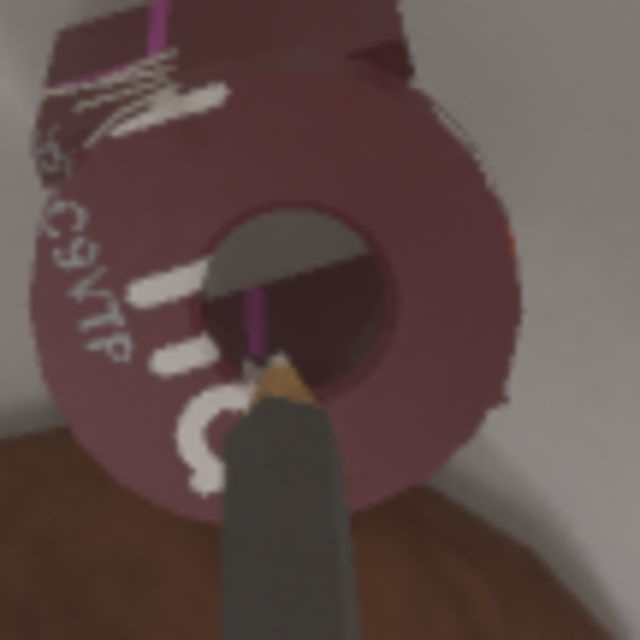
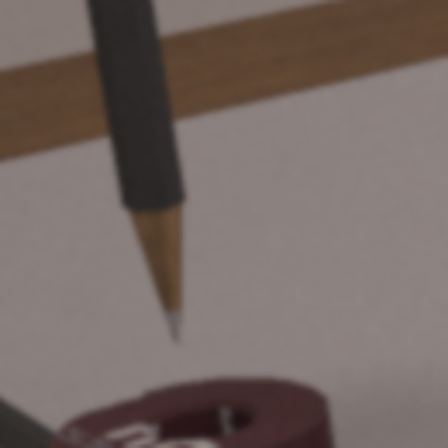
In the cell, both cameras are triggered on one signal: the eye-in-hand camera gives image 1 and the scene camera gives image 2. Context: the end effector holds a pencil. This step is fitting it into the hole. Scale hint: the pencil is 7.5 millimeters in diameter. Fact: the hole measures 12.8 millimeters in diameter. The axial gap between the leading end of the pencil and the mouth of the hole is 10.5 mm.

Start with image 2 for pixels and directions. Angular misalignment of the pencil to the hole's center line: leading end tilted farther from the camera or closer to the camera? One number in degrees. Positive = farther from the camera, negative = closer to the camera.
0.0
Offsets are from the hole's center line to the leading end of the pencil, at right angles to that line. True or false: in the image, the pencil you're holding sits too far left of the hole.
True
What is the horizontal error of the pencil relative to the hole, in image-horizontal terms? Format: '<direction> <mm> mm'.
left 1 mm
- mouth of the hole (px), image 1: (293, 305)
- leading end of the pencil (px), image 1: (279, 358)
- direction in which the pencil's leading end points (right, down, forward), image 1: [-0.09, -0.48, 0.87]
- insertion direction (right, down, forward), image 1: [-0.09, -0.48, 0.87]
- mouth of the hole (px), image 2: (200, 420)
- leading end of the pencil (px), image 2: (178, 343)
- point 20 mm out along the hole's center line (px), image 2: (174, 267)
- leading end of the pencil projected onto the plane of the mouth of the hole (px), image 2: (191, 423)
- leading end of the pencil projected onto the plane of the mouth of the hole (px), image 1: (277, 311)
